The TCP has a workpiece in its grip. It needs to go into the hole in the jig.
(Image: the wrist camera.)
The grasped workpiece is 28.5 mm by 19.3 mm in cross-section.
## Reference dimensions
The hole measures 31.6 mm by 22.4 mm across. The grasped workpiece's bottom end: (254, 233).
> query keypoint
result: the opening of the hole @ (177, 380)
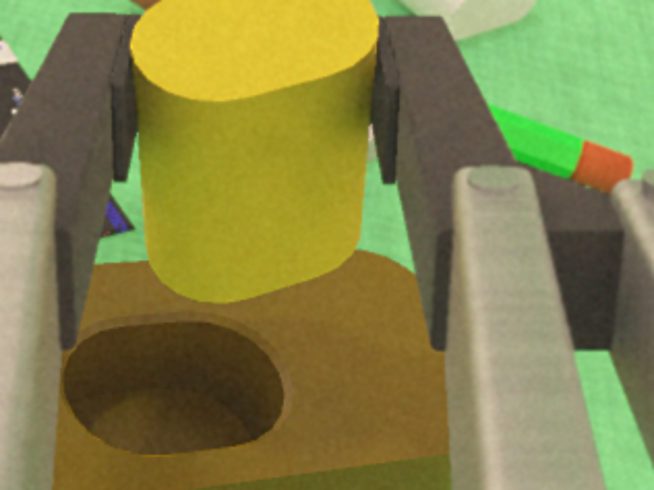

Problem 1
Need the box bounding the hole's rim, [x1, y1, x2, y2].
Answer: [65, 316, 285, 450]

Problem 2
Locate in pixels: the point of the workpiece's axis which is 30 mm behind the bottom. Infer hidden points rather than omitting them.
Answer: (255, 62)

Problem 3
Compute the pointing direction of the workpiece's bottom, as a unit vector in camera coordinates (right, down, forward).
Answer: [-0.02, 0.72, 0.69]

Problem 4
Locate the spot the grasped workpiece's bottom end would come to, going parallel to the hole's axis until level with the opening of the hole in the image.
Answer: (206, 365)

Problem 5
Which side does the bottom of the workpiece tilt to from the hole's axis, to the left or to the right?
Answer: right

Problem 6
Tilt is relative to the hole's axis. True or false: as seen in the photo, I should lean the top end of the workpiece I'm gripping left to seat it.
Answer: False

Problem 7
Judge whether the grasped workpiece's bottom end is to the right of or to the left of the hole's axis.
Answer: right

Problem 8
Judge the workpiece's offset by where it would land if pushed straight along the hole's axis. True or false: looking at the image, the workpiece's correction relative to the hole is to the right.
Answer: False

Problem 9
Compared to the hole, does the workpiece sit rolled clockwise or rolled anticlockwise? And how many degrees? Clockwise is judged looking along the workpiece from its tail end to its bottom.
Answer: anticlockwise, 3°

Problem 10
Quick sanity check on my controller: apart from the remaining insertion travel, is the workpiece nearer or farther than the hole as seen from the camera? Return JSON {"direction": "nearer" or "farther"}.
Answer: {"direction": "farther"}

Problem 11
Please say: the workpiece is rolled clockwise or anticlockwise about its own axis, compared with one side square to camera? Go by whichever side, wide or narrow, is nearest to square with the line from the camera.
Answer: anticlockwise

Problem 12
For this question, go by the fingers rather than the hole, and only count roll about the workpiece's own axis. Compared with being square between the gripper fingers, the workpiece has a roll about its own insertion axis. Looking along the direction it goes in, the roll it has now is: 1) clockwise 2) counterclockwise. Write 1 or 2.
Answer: 2

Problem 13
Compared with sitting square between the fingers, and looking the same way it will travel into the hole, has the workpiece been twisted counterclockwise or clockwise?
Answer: counterclockwise

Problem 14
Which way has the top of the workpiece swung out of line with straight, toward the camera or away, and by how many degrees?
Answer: Toward the camera, 10°

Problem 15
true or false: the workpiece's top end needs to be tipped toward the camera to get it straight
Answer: false

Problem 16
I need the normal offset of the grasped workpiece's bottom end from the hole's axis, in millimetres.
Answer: 5 mm
